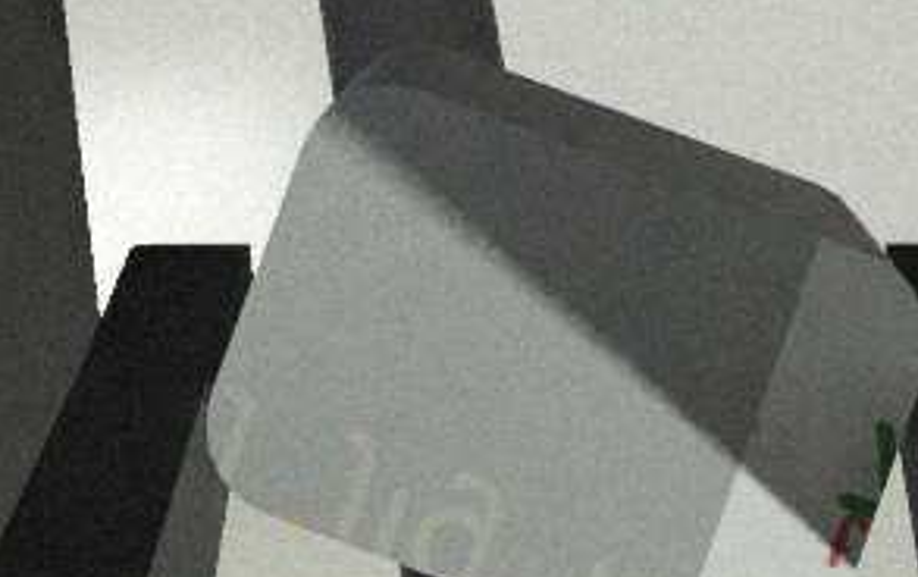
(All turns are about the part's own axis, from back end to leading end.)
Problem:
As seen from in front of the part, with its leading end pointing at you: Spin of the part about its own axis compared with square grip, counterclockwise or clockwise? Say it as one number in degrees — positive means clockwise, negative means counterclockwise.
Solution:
-20
